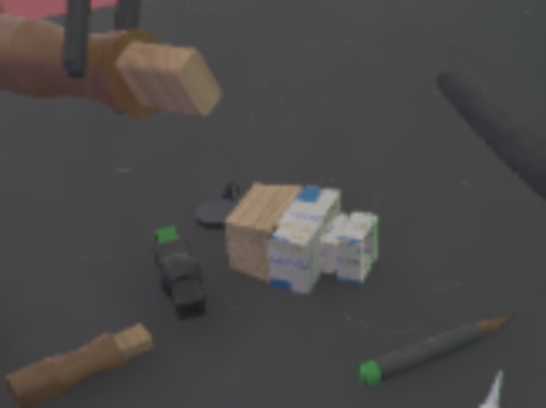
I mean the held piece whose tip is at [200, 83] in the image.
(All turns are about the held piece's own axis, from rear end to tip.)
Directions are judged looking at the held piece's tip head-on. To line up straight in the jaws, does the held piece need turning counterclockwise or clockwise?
Counterclockwise
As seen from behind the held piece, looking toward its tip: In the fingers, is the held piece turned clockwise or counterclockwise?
Counterclockwise
